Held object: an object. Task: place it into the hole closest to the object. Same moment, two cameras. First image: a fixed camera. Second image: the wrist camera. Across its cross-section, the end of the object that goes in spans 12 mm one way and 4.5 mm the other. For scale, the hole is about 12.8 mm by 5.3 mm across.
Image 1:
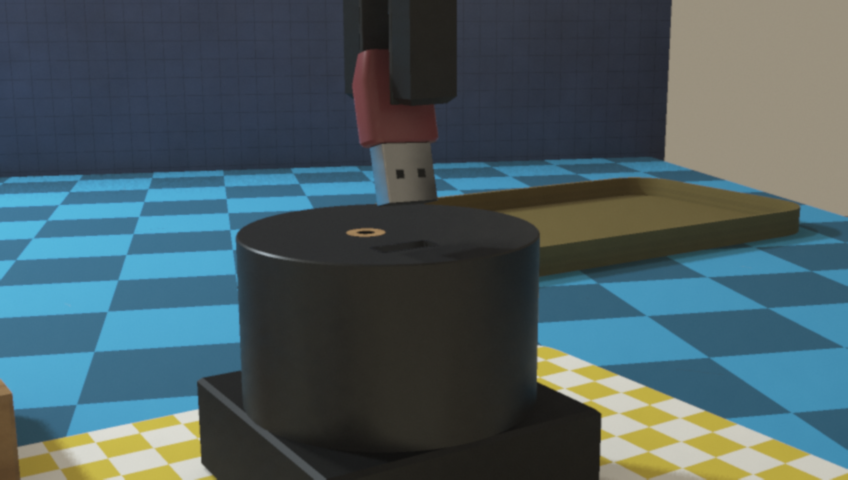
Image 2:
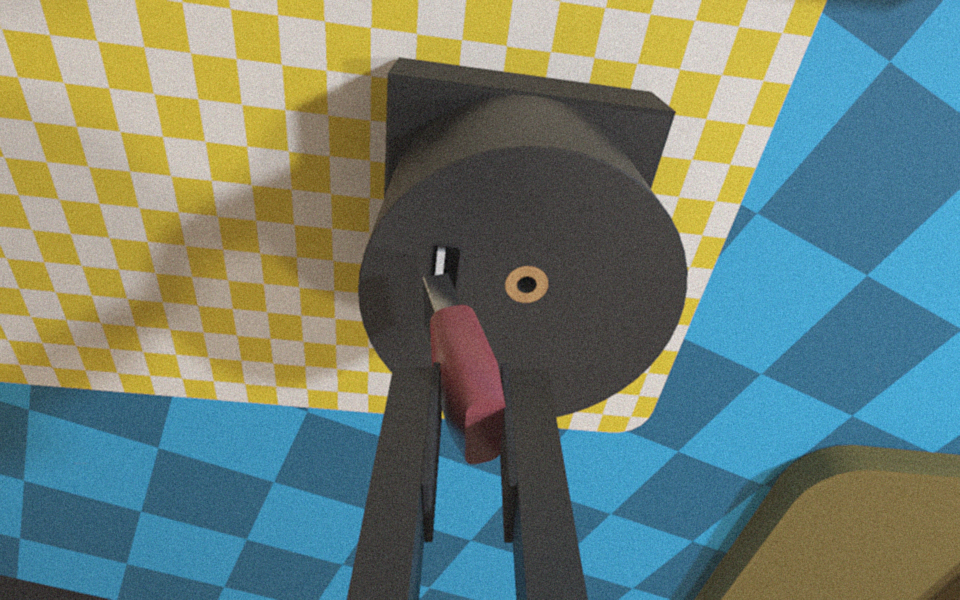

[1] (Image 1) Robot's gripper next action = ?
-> Tilt the object's tail end 7° to the right and 15° nearer to the camera, pivoting on its tip. Turn it 6° clockwise, as seen from its tail end. Move the object 0.0007 m to the left and 0.0006 m further from the camera. Then guide it straight in.
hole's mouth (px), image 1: [404, 246]
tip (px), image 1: [408, 203]
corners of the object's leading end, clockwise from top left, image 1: [376, 207], [390, 203], [438, 200], [425, 203]
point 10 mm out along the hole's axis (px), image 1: [404, 197]
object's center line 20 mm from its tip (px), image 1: [395, 104]
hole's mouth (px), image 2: [443, 275]
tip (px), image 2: [435, 301]
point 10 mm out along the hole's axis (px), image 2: [440, 305]
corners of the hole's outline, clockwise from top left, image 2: [432, 245], [460, 248], [453, 304], [427, 301]
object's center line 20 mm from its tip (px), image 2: [464, 380]
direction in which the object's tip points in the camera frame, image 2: [-0.28, -0.58, 0.77]
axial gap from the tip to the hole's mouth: 0.0088 m
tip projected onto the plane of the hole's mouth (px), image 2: [438, 276]
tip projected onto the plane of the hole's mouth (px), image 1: [408, 247]
